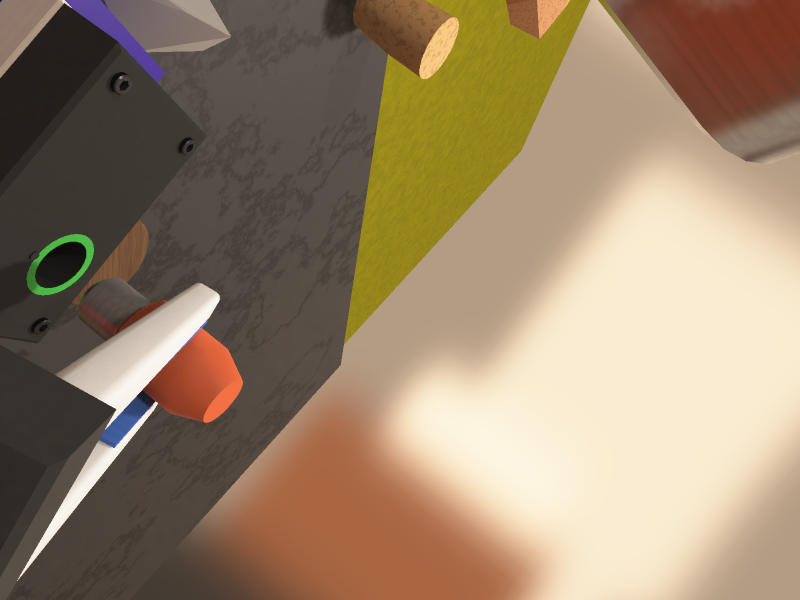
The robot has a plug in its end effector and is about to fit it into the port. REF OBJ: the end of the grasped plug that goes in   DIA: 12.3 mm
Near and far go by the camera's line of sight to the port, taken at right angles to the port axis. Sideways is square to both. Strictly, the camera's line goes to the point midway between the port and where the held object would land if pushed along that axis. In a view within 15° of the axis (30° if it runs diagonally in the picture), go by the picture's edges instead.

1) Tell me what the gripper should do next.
It's lined up and straight, so slide it straight in.
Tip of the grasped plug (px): [96, 295]
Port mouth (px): [61, 264]
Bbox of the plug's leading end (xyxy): [79, 279, 113, 311]
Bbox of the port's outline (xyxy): [35, 241, 86, 288]
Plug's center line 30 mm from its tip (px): [196, 378]
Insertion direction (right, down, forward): [-0.79, -0.59, 0.19]
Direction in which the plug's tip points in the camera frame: [-0.79, -0.59, 0.18]

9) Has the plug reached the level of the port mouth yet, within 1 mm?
No
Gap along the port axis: 11 mm
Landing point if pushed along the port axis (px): [60, 265]
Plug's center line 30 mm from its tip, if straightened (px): [196, 378]
